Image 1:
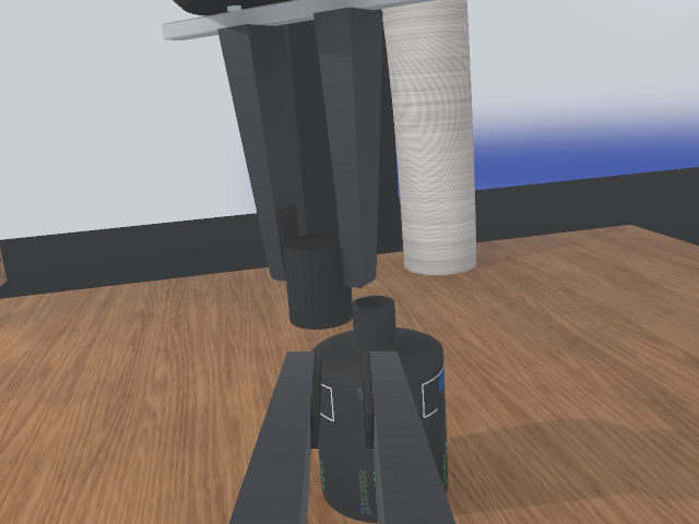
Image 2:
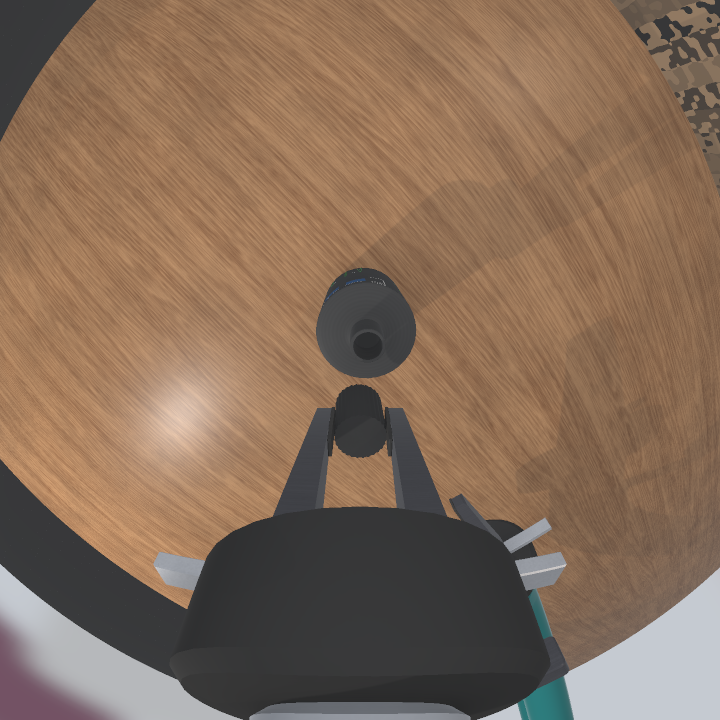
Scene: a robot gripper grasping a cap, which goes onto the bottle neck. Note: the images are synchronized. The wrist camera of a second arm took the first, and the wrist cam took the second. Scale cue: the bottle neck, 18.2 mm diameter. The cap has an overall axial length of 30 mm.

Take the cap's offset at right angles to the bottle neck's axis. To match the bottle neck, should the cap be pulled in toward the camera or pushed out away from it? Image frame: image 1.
Pushed out

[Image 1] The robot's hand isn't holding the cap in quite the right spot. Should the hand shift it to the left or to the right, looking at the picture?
It should shift it to the right.

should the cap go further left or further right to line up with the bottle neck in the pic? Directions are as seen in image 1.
further right

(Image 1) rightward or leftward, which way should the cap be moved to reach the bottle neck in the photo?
rightward
